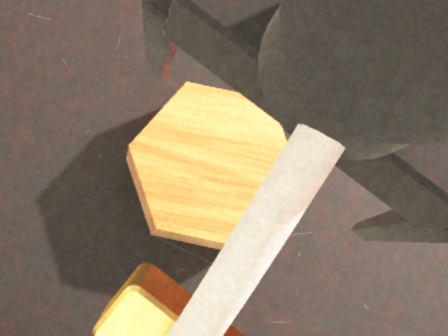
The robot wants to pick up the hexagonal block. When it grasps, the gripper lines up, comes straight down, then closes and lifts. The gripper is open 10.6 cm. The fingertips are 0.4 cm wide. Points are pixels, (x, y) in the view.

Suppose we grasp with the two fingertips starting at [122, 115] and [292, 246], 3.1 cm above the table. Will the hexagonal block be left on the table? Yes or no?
No
